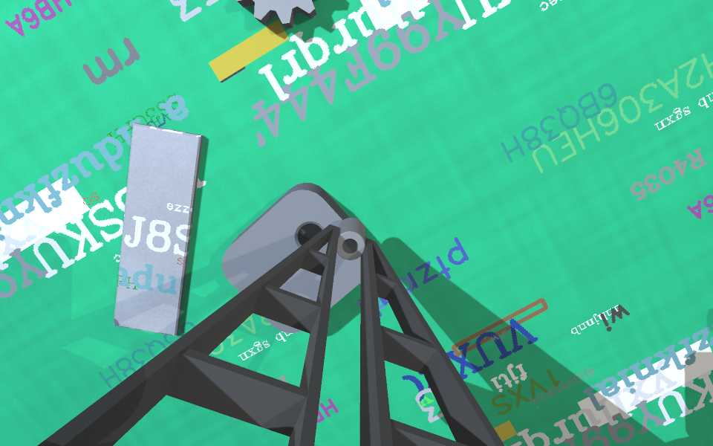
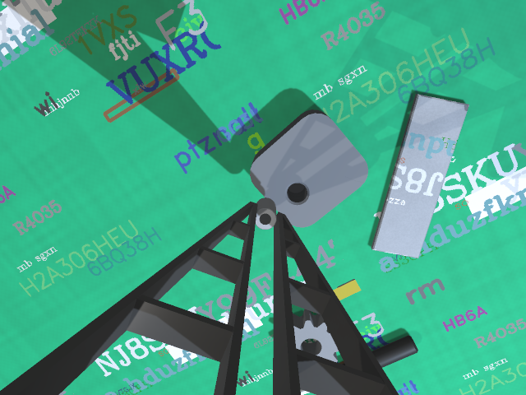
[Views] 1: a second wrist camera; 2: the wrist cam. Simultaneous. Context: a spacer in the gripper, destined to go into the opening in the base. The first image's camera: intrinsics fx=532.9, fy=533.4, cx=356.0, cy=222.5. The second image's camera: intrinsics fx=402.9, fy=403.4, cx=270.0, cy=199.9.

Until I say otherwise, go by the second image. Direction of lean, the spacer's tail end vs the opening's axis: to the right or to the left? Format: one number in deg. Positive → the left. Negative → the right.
-2
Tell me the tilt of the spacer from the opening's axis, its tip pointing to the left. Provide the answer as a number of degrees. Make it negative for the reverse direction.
2
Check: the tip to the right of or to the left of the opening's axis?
Left
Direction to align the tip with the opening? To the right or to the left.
Right
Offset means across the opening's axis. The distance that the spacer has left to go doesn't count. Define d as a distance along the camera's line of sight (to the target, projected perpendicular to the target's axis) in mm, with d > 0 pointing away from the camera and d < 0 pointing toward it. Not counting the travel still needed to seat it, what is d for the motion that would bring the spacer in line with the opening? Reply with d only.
-3.8
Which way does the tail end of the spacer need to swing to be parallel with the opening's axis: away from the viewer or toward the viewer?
Away
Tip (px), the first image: [351, 230]
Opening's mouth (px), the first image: [310, 237]
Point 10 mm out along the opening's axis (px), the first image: [308, 244]
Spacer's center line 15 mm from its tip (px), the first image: [350, 245]
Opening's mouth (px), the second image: [297, 193]
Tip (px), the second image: [265, 207]
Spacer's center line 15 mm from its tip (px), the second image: [265, 218]
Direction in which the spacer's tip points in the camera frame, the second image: [0.00, -0.26, 0.97]
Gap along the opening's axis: 7.9 mm
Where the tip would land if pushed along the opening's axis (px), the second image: [266, 201]
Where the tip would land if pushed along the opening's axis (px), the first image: [351, 225]
